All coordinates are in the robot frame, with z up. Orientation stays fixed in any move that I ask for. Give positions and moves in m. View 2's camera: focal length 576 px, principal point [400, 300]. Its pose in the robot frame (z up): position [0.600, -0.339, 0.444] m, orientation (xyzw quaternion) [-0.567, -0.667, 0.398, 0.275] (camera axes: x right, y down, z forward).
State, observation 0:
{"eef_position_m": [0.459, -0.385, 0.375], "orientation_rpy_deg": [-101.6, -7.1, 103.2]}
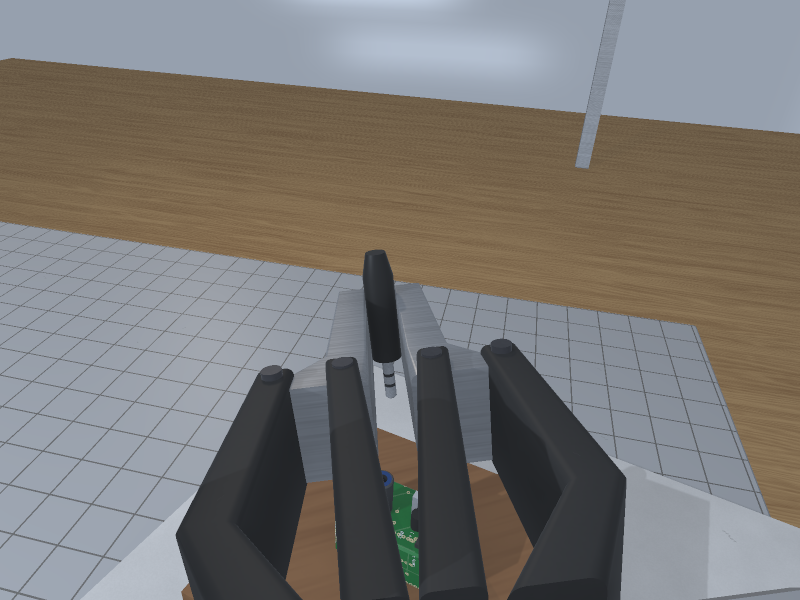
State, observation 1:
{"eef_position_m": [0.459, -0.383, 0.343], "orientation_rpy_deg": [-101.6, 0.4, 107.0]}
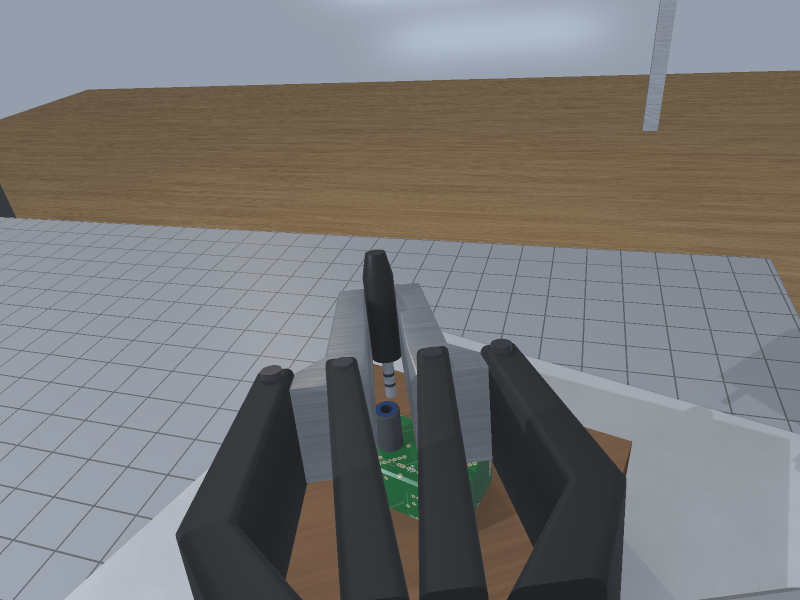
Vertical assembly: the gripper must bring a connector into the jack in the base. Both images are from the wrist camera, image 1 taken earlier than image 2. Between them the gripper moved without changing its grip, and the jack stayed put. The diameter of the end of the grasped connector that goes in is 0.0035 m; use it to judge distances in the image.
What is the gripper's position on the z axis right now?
0.343 m
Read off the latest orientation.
[-101.6, 0.4, 107.0]
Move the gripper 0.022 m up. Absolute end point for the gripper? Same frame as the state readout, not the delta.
[0.459, -0.383, 0.365]
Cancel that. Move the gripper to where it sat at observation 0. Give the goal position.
[0.459, -0.385, 0.375]
